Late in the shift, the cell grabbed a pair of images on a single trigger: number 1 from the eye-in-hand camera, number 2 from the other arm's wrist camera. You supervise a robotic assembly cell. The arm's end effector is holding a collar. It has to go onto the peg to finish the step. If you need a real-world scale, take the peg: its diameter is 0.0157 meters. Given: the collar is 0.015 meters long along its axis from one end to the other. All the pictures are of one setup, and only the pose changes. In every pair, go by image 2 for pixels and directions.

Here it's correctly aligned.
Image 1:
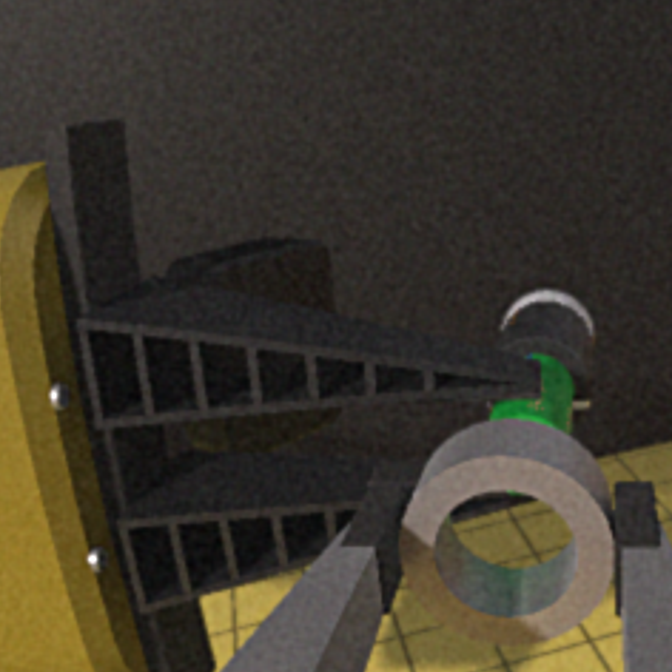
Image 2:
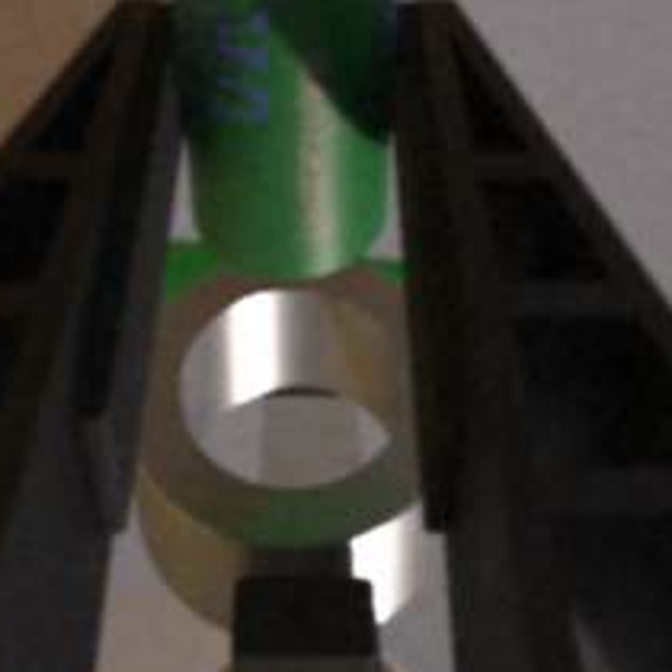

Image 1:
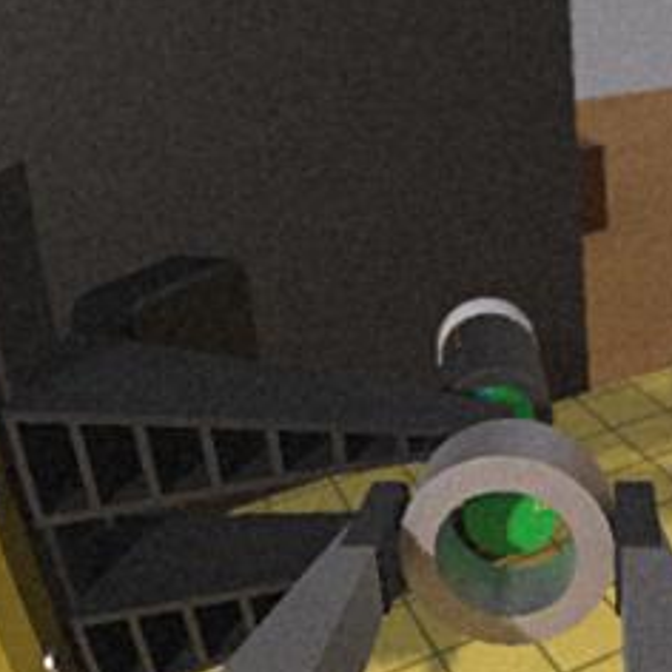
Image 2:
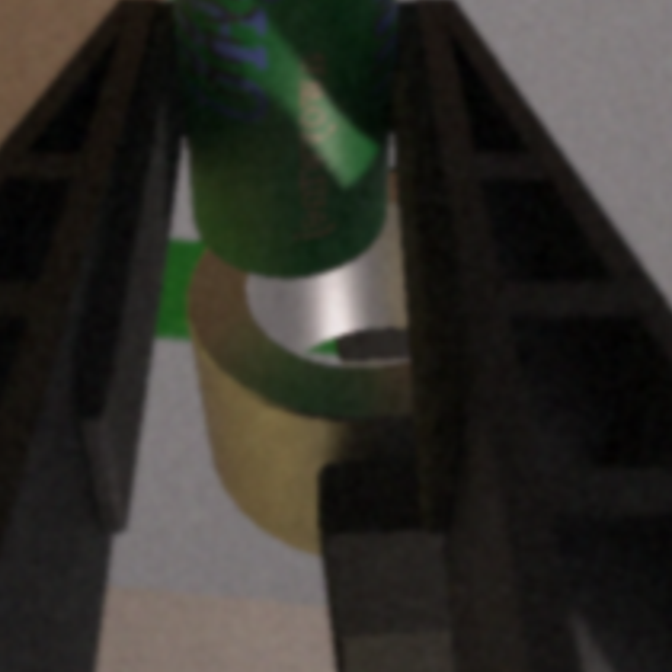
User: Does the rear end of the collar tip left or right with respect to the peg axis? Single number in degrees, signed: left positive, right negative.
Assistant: -5

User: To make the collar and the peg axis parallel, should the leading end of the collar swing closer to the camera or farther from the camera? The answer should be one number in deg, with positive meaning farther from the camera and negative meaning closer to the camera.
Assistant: -9

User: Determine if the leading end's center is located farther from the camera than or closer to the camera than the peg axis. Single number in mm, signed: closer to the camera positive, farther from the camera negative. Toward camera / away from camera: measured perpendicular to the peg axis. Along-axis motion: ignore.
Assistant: 0
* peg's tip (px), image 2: [290, 202]

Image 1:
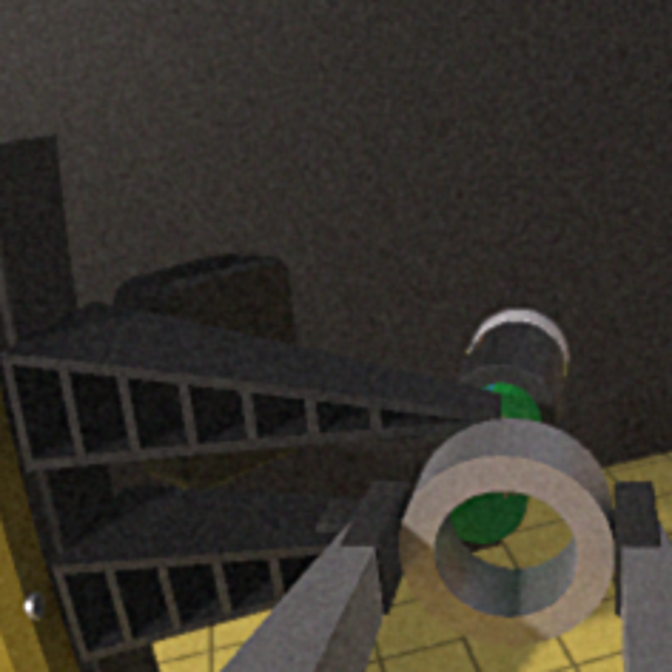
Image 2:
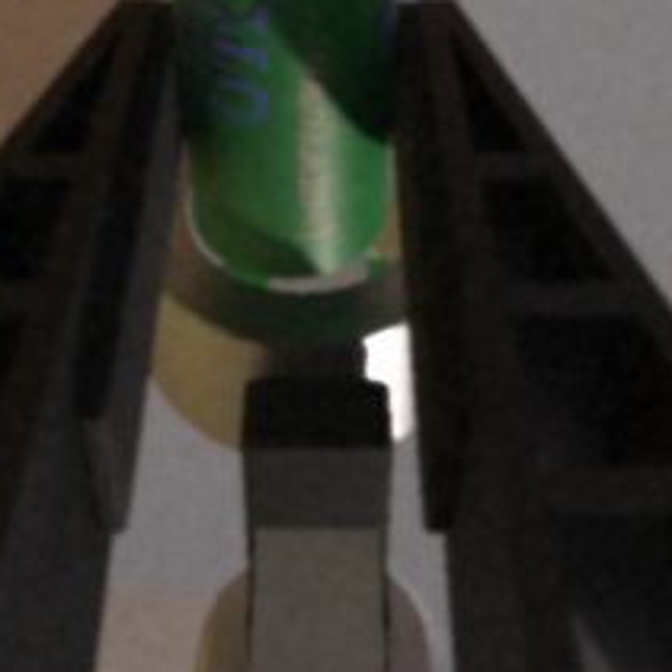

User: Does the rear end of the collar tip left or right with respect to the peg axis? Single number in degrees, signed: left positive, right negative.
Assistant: 0

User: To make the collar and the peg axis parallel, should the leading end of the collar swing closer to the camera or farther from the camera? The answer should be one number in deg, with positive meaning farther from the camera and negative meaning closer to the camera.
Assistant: 0

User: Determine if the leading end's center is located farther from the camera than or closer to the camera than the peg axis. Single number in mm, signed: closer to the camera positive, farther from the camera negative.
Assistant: -6
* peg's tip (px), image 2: [290, 202]

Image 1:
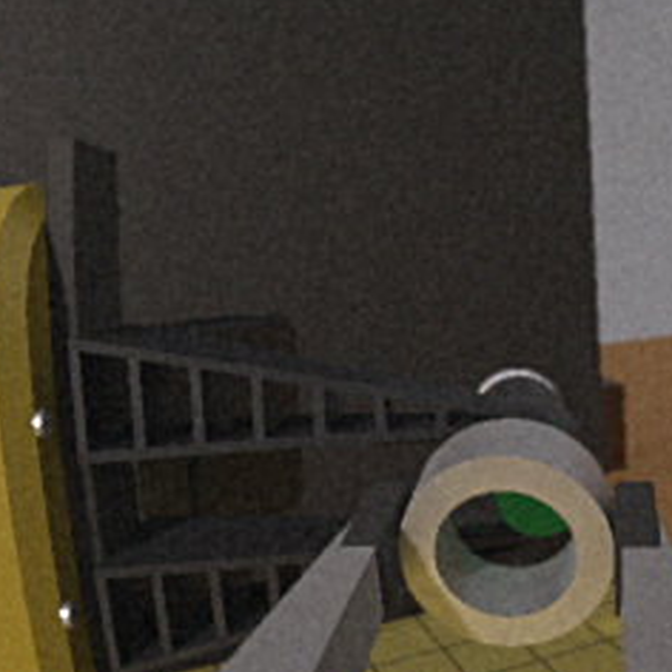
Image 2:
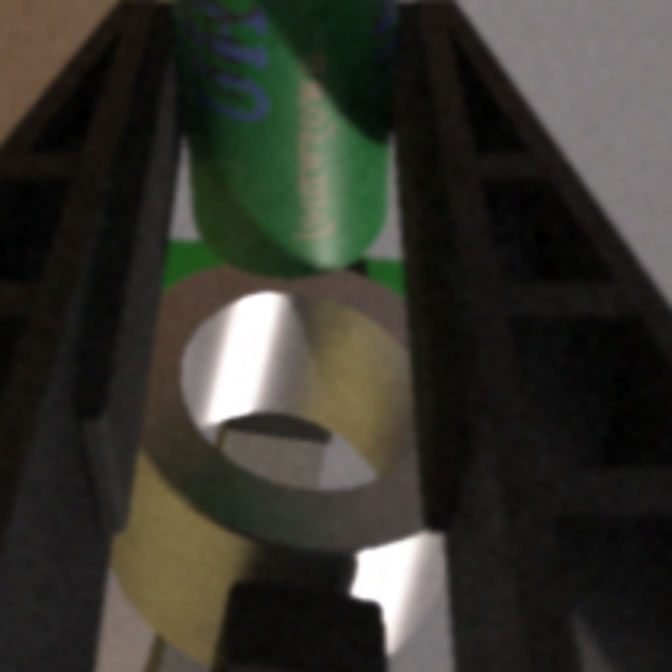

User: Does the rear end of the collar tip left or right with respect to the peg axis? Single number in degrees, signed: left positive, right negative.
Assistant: 11

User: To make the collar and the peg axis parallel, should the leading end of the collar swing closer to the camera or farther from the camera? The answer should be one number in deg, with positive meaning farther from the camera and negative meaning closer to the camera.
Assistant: -8

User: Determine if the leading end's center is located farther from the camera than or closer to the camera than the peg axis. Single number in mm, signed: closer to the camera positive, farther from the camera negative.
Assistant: 5
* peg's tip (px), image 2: [290, 202]
